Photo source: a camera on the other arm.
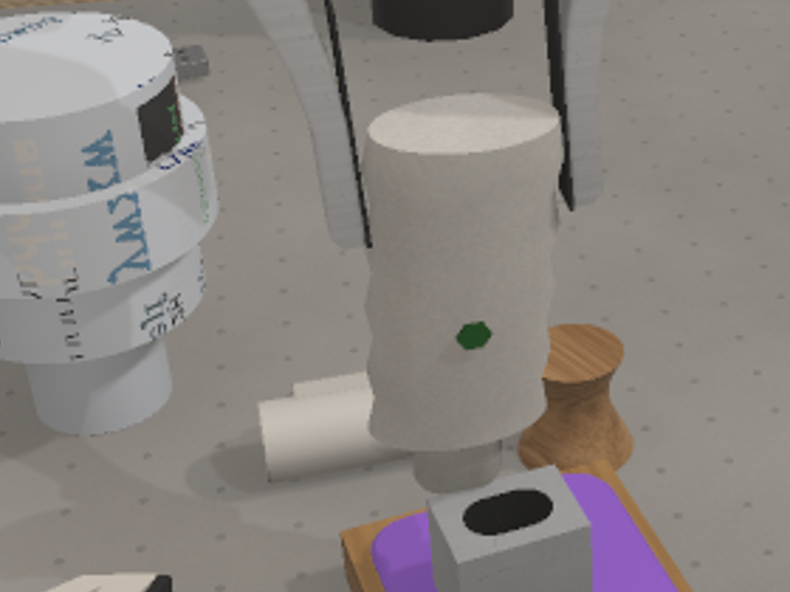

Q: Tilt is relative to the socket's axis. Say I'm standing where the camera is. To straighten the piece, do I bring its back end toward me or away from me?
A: Away
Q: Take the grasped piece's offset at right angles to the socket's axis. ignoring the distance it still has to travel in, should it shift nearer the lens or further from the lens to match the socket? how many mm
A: nearer the lens, 9.1 mm
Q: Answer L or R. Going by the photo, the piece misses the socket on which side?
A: L
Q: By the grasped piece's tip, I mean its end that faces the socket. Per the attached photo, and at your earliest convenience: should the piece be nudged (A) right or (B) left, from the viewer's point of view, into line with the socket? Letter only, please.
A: A
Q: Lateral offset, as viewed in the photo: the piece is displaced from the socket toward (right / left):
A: Left
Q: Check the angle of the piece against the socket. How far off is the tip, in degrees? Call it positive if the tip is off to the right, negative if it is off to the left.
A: -4°
